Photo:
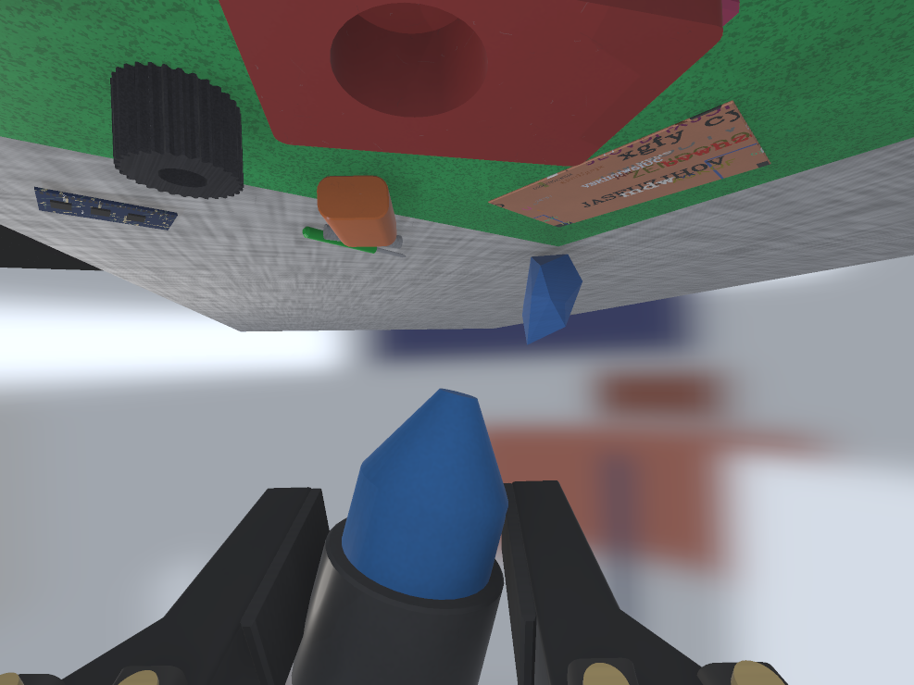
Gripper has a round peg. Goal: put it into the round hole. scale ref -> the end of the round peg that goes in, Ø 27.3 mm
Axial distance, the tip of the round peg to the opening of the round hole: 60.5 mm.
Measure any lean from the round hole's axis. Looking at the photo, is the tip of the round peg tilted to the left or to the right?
To the right.

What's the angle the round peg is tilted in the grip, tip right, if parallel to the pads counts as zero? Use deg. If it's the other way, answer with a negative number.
+17

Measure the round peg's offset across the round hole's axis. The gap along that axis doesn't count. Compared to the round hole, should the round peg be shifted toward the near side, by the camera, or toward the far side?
Toward the far side, 2.5 mm.

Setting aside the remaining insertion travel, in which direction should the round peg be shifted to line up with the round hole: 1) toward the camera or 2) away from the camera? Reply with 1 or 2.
2
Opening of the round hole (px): [410, 71]
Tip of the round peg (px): [458, 393]
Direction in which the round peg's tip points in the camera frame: [0.25, -0.97, 0.01]
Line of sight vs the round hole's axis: 54°
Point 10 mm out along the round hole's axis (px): [412, 124]
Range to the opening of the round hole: 9.2 cm
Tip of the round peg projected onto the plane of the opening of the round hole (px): [445, 61]
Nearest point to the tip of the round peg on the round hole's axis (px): [422, 393]
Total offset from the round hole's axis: 7.0 mm
